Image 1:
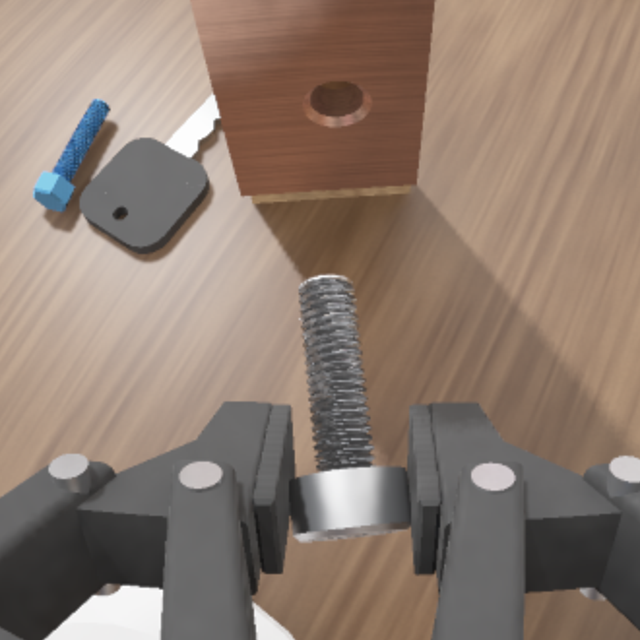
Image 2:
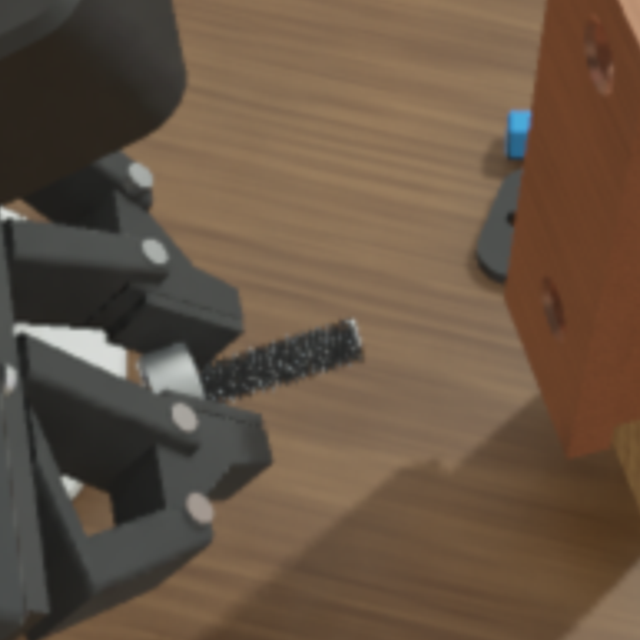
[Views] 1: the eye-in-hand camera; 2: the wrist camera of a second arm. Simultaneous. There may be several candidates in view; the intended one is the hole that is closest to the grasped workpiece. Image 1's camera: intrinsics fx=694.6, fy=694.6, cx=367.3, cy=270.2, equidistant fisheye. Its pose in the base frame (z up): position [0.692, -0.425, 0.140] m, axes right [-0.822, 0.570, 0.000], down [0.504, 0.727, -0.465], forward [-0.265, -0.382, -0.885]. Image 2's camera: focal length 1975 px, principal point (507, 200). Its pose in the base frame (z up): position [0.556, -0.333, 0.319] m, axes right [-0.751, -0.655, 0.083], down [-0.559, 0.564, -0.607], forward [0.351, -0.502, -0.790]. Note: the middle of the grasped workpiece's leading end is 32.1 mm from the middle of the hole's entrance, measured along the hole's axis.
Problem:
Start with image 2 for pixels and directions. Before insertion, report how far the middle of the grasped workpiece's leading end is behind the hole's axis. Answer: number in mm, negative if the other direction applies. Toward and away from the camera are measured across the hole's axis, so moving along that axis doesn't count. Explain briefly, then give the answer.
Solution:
Image 2: tip at (357, 338), hole at (553, 308)
Image 1: tip at (325, 285), hole at (337, 104)
Let g be the gap along the axis, d the offset away from image 2's camera, and s the offset downward in image 2
s ≈ -2.4 mm
In image 2 it looks 31.5 mm out along the axis: 0.96 g + 0.27 d = 31.5
In image 1 it looks -3.3 mm across the axis (right is positive): -0.54 d + 0.84 s = -3.3
Solving: g = 32.1 mm, d = 2.4 mm
Answer: +2.4

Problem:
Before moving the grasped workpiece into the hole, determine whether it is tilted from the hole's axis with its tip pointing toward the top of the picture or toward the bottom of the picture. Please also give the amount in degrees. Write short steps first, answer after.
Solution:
Tip at (357, 338)
20 mm back along its center line: (237, 376)
If it were straight, that would be at (235, 367)
The difference has a component of 9.5 px toward the bottom of the picture
At about 6.4 px/mm, that's 9.5 / 6.4 = 1.5 mm
Its rear end leans asin(1.5 / 20) = 4° that way, so its tip points toward the top of the picture
Answer: Up, 4°

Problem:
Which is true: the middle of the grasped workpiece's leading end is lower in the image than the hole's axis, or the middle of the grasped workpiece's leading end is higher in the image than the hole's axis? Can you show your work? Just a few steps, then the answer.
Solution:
Tip at (357, 338), hole at (553, 308)
Gap along the axis ≈ 32.1 mm
Pushed straight in, it lands at (546, 295)
Its miss has a component of 14.5 px toward the top of the picture
Scale that way ≈ 6.16 px/mm
Offset = 14.5 / 6.16 = 2.4 mm
Answer: Higher
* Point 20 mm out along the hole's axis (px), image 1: (344, 207)
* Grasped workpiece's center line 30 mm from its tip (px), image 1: (350, 504)
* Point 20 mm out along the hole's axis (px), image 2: (436, 336)
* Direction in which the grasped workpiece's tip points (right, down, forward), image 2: [0.93, -0.28, 0.23]
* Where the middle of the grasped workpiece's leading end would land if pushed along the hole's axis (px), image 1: (317, 109)
